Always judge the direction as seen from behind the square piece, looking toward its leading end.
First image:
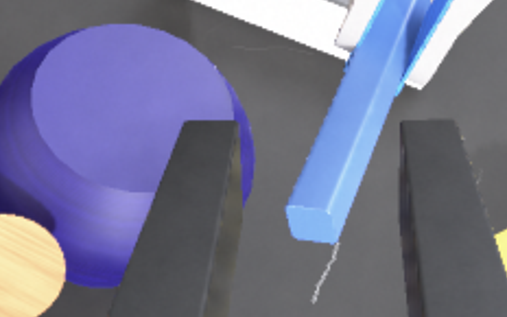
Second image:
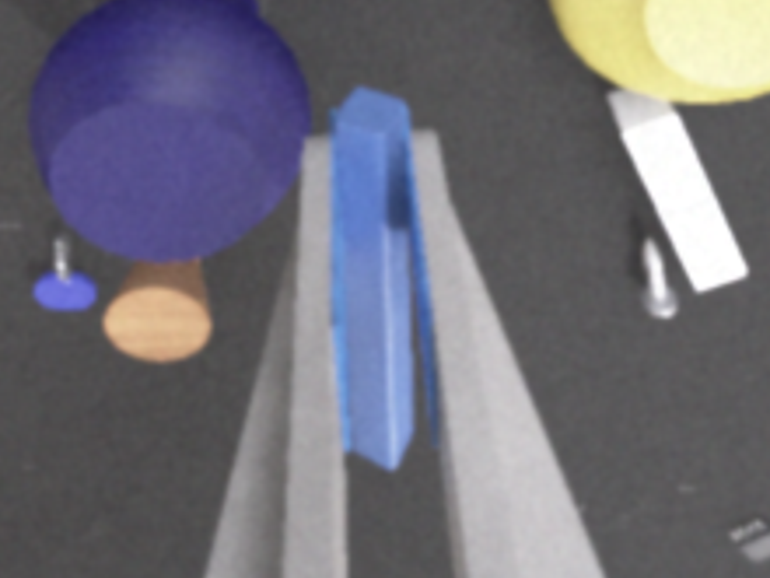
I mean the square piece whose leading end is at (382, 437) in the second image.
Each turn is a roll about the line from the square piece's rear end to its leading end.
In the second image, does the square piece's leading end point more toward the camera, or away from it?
Away
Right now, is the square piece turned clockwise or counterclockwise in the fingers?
Clockwise
